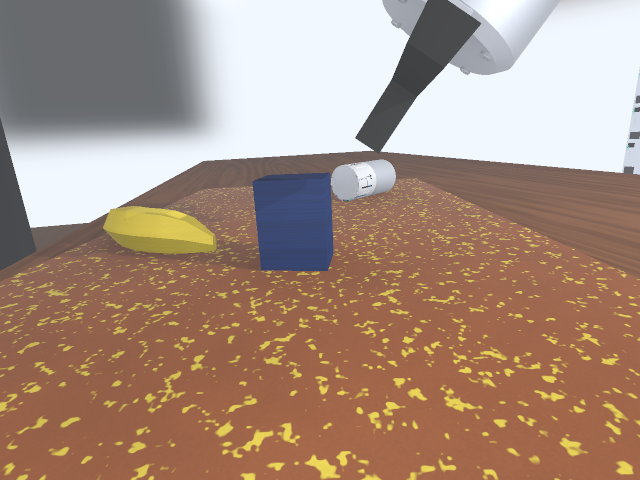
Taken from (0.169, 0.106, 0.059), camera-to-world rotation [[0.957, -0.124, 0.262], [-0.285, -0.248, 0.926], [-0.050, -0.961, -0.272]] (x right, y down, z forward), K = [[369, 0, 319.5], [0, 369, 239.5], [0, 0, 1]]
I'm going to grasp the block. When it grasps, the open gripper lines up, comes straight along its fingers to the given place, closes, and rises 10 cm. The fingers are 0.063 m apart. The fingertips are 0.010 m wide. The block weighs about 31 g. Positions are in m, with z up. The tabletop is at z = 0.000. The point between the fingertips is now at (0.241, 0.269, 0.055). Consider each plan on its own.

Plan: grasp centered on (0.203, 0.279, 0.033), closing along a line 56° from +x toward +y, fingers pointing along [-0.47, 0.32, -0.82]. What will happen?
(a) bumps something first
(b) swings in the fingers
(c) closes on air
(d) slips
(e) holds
e

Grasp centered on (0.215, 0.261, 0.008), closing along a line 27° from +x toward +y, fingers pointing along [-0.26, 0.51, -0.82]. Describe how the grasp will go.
It slips out as the fingers close.

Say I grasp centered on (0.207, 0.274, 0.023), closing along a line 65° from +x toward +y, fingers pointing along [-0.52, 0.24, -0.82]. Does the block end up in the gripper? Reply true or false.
true
